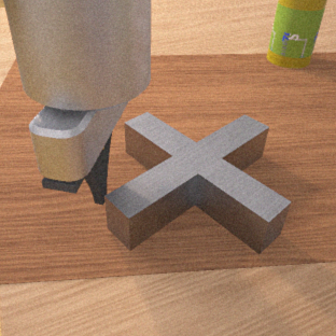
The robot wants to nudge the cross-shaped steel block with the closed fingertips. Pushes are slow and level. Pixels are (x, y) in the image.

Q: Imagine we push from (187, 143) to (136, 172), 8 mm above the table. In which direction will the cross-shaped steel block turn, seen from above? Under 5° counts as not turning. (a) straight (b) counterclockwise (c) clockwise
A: b
